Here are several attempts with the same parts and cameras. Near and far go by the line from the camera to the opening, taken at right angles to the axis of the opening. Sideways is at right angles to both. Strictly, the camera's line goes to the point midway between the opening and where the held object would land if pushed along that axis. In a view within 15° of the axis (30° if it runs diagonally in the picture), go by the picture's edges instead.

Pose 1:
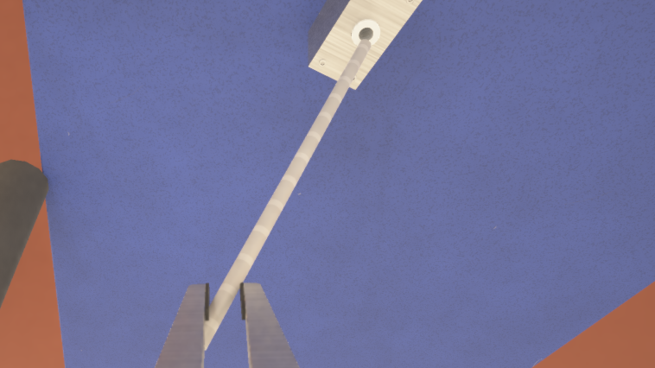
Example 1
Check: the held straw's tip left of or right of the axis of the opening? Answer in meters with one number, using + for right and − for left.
-0.001
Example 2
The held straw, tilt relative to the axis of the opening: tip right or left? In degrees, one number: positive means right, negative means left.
21.7
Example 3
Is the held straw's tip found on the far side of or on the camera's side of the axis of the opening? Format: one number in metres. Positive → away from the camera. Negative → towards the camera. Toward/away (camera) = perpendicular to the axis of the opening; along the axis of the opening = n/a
-0.003
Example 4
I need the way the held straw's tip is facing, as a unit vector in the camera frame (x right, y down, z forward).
[0.45, -0.74, 0.50]

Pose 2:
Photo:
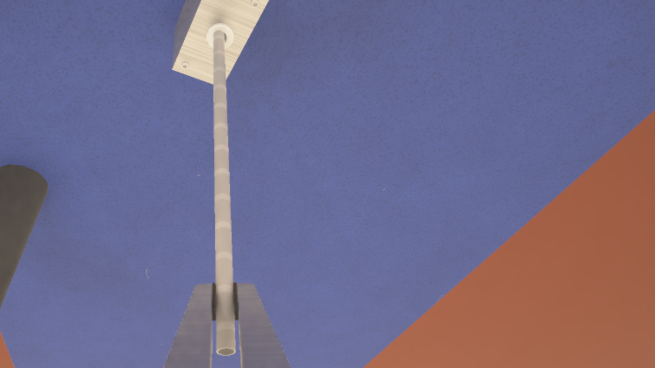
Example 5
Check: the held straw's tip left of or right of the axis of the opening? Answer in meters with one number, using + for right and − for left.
-0.001
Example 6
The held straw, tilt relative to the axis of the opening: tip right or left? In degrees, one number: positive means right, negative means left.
-0.1
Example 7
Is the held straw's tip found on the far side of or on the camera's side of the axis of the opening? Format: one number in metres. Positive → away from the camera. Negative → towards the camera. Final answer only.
-0.004
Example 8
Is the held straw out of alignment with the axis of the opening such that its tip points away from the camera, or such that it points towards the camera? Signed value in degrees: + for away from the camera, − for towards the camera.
0.3
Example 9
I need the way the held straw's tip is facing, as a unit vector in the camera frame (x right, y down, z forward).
[-0.02, -0.81, 0.59]

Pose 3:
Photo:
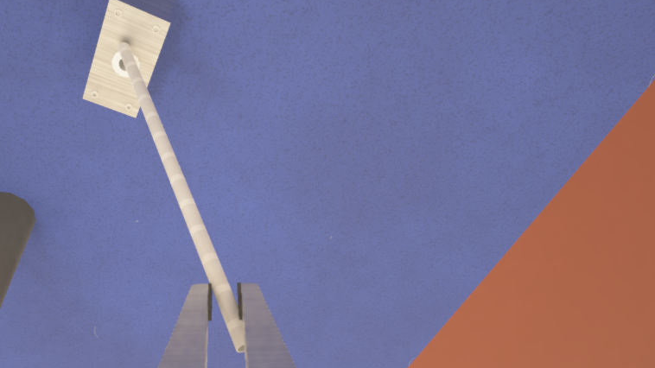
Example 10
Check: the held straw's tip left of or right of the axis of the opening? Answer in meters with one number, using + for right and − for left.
-0.003
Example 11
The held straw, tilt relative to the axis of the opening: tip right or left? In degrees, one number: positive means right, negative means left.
-20.4
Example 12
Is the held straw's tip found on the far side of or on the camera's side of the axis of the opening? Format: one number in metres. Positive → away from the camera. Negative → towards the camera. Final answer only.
-0.009
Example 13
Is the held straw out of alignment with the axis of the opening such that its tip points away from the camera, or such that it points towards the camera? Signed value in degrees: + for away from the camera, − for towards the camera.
-0.5
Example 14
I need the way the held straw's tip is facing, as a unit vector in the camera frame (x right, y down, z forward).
[-0.33, -0.75, 0.57]

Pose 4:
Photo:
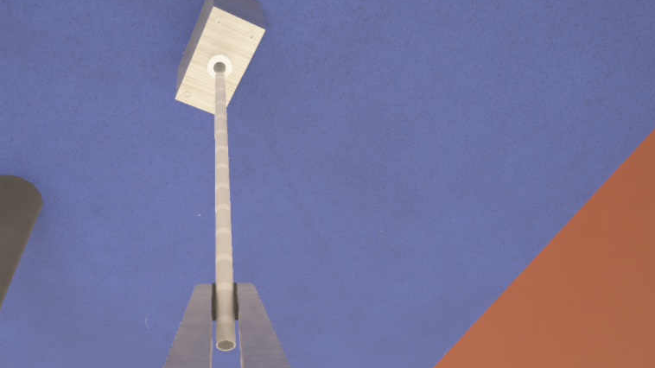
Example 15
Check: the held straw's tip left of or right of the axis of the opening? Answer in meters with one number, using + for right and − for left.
0.000
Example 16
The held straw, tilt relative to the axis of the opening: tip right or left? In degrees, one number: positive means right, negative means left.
0.0
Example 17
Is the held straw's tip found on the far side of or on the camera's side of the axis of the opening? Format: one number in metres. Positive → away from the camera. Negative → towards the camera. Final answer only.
0.000
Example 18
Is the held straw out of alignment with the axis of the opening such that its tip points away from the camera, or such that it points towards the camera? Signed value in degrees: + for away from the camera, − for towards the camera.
0.0
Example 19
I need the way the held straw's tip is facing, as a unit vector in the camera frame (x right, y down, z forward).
[-0.01, -0.70, 0.71]

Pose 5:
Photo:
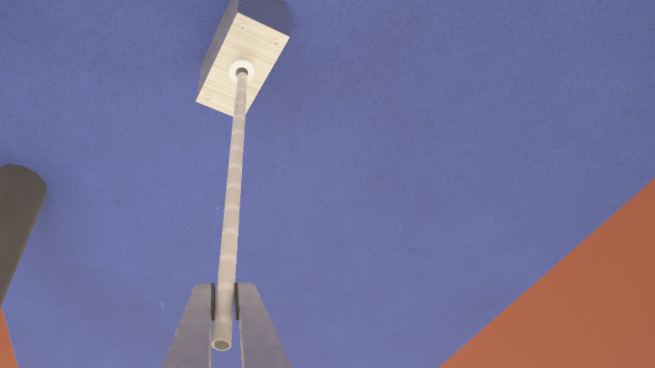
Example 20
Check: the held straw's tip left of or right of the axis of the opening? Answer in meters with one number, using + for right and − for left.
0.000
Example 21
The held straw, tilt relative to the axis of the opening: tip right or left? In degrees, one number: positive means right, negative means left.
1.0
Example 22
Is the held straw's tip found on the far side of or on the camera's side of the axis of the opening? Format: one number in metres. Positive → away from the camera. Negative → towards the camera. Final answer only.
-0.001
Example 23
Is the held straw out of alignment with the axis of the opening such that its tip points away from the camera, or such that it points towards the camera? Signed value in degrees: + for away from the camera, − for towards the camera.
3.8
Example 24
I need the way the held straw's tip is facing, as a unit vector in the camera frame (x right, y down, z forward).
[0.07, -0.70, 0.71]

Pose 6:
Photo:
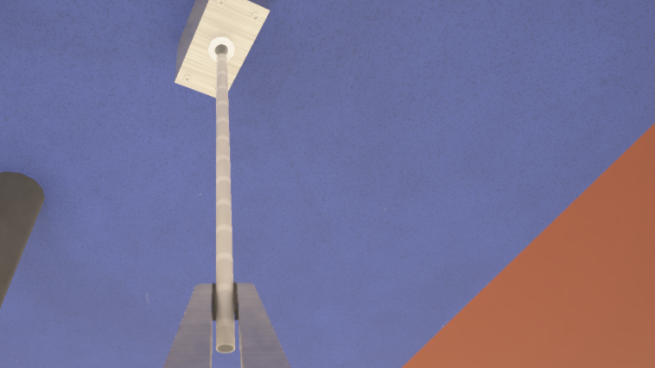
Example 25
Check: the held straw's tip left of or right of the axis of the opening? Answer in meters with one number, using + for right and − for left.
0.000
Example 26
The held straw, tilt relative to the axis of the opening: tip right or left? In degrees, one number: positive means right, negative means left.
0.4
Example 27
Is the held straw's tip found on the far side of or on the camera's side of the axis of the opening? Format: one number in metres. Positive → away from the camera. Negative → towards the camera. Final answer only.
0.002
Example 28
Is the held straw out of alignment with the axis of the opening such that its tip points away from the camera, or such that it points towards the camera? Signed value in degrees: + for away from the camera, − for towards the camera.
0.7
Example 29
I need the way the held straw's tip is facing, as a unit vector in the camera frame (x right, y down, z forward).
[0.00, -0.75, 0.66]

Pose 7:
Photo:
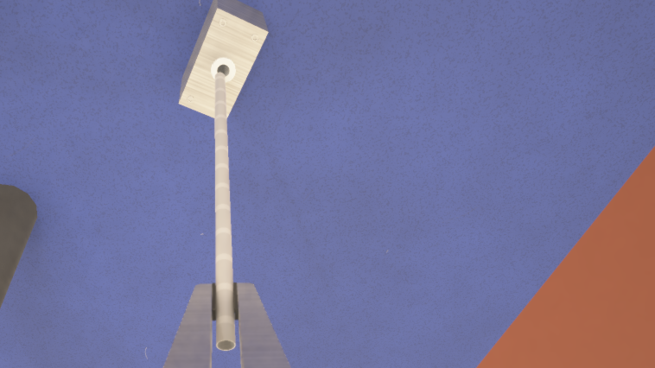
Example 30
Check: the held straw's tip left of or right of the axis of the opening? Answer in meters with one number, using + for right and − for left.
-0.002
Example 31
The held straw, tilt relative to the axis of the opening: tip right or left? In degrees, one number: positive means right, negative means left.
0.2
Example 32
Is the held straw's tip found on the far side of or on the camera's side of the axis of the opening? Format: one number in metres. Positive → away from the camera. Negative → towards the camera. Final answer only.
-0.001
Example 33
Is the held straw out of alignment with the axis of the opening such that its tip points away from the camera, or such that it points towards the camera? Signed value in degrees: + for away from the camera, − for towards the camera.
-6.5
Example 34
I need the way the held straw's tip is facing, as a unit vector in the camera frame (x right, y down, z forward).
[-0.01, -0.70, 0.71]

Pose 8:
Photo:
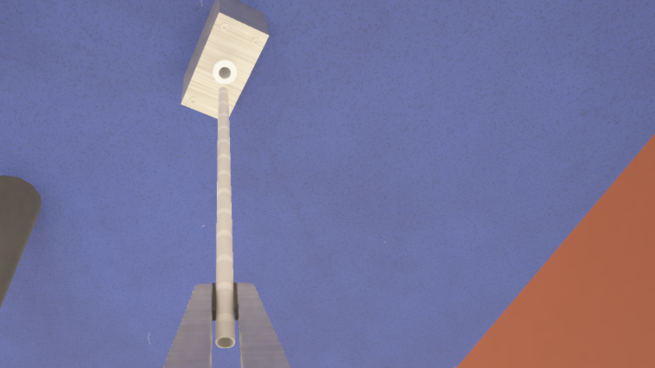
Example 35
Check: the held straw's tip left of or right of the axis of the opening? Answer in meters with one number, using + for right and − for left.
-0.001
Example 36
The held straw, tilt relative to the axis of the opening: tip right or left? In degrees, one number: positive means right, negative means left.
0.6
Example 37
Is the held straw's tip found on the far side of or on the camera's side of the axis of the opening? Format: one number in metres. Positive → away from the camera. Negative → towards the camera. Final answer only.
0.004
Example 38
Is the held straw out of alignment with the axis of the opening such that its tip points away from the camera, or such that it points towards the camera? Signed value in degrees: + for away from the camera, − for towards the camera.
-0.5
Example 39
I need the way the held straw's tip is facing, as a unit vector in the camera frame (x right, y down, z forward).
[0.00, -0.66, 0.75]
